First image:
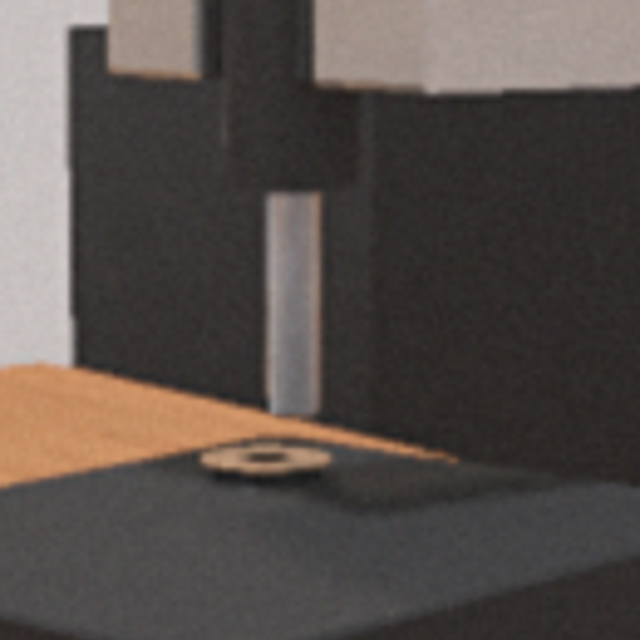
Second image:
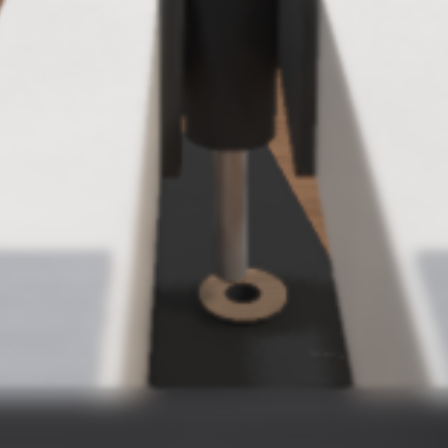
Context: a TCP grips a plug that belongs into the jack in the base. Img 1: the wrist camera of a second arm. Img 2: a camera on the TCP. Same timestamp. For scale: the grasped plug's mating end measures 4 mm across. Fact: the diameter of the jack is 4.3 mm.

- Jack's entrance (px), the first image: [266, 458]
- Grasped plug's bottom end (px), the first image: [295, 417]
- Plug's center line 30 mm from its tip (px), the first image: [292, 23]
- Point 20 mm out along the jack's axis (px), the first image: [266, 201]
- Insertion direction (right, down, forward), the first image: [0.00, 0.97, 0.25]
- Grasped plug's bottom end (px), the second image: [229, 275]
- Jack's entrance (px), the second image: [242, 293]
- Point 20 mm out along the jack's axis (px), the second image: [244, 135]
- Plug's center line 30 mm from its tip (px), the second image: [230, 29]
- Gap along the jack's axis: 3.3 mm
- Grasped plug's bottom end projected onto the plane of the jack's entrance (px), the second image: [229, 301]
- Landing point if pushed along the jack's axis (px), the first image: [295, 459]

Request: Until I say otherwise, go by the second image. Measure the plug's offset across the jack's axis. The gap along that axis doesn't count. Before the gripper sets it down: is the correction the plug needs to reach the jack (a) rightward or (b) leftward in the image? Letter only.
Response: a

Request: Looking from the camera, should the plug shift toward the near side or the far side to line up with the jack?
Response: Far side

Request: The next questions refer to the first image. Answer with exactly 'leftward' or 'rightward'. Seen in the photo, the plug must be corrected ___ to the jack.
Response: leftward
